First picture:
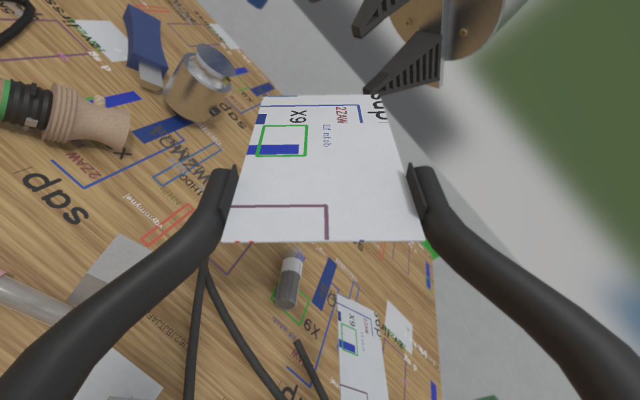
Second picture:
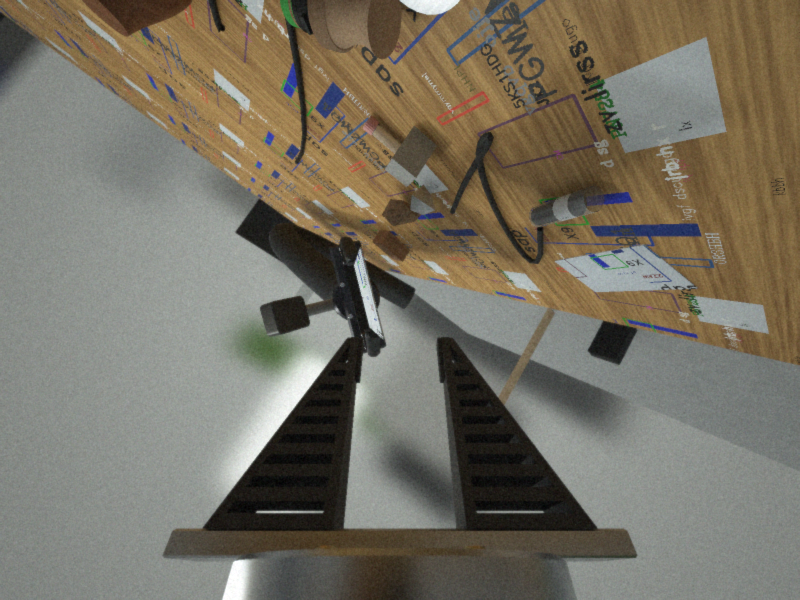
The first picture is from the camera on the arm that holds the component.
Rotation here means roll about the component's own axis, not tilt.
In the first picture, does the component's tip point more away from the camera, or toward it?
Away
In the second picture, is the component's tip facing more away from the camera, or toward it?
Toward
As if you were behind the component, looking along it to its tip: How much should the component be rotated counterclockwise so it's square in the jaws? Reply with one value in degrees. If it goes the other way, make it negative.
0
